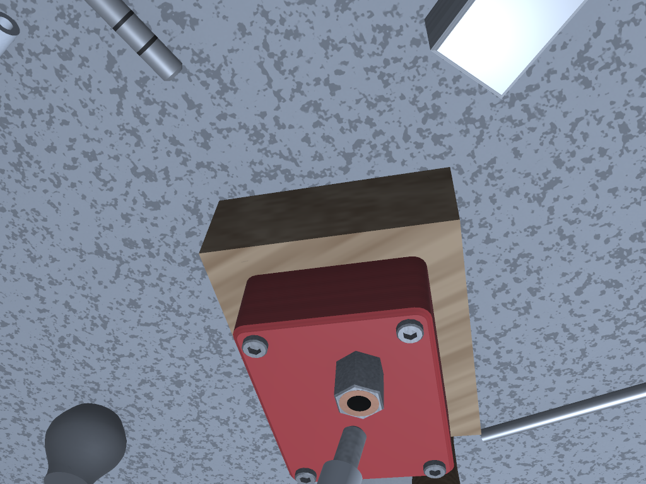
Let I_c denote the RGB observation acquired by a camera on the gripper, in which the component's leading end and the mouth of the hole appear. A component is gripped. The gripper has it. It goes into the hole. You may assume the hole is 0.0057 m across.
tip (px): (355, 431)
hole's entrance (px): (359, 403)
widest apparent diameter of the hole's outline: 24 px
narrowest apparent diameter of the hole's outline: 16 px
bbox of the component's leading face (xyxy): [347, 425, 363, 436]
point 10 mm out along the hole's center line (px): (357, 439)
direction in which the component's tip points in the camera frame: [0.30, -0.58, 0.76]
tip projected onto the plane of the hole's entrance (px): (356, 404)
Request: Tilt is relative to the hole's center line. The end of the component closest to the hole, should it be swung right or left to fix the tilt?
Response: It should be swung left.
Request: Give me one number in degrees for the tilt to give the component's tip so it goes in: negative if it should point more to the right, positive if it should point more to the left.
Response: +13°
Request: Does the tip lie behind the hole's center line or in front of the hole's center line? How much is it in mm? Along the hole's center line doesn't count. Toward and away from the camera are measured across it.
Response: behind, 0.4 mm
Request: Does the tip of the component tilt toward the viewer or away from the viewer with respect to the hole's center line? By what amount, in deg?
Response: toward, 1 deg
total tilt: 13 deg
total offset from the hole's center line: 0.7 mm
